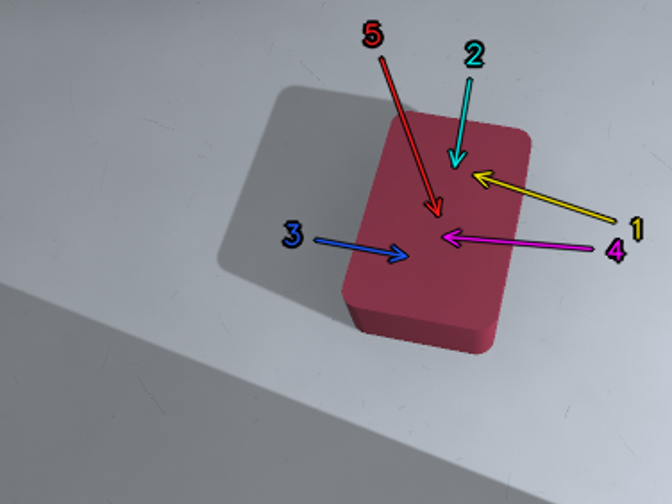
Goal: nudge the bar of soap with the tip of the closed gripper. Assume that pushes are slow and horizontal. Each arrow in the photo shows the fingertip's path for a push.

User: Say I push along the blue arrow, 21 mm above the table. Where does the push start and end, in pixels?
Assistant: From (316, 240) to (405, 256)

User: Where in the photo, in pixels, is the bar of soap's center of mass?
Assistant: (441, 230)

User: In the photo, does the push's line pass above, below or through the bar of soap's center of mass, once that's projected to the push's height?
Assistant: Below it

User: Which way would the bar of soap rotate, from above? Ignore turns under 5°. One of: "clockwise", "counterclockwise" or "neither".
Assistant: counterclockwise
